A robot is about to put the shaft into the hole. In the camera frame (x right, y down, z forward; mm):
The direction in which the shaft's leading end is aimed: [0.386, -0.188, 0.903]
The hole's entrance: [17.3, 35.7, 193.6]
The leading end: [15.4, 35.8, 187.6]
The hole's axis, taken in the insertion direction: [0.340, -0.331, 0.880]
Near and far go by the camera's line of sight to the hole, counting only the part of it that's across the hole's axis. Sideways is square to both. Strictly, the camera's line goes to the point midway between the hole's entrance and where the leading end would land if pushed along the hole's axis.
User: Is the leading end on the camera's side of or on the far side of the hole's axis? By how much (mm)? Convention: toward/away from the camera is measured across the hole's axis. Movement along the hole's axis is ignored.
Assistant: 2 mm to the camera's side

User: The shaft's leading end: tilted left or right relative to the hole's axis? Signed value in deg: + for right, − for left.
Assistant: 6

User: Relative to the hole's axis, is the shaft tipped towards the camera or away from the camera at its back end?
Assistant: towards
